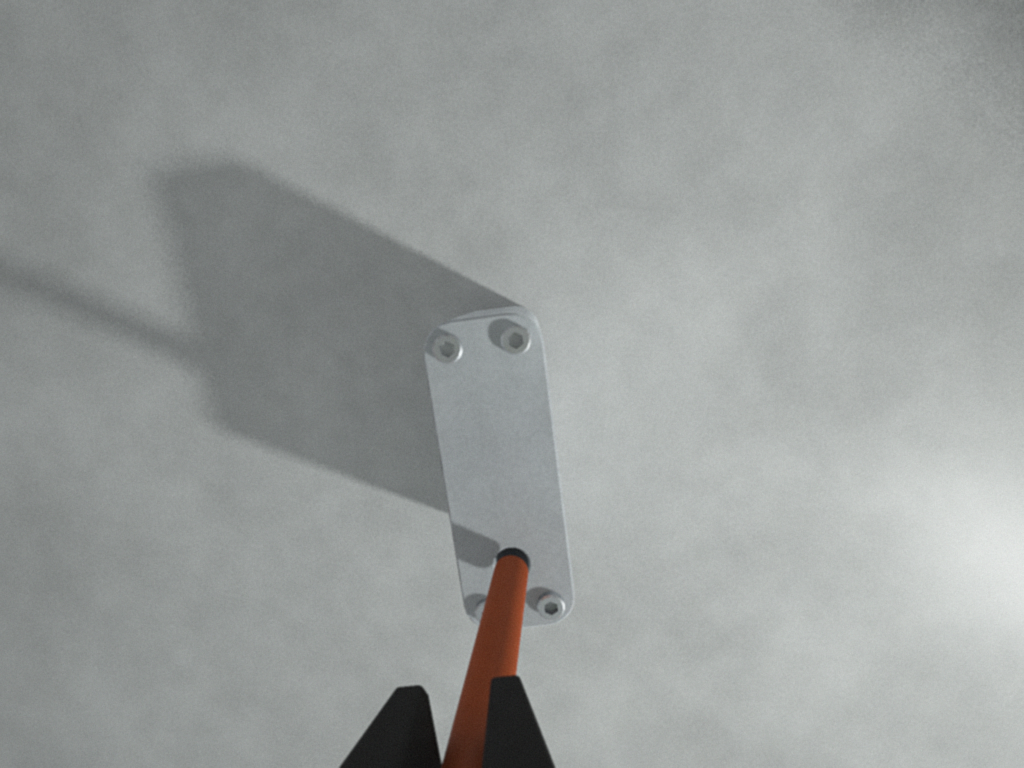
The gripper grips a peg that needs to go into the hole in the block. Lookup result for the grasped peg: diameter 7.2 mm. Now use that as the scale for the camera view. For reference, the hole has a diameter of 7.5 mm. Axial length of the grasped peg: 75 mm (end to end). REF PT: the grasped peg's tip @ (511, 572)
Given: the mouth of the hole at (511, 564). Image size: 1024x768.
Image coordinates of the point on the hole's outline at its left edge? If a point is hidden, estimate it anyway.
(494, 563)

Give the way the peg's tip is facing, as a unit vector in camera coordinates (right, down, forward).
[0.09, -0.10, 0.99]

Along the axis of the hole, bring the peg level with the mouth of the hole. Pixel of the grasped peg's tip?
(511, 563)

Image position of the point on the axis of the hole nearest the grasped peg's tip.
(511, 572)

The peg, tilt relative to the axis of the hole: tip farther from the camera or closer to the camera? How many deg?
Farther, 4 deg

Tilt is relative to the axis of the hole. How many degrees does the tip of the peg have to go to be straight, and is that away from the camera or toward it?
4°, toward the camera

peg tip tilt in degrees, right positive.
3

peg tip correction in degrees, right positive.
-3

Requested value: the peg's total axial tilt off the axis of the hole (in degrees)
6 deg
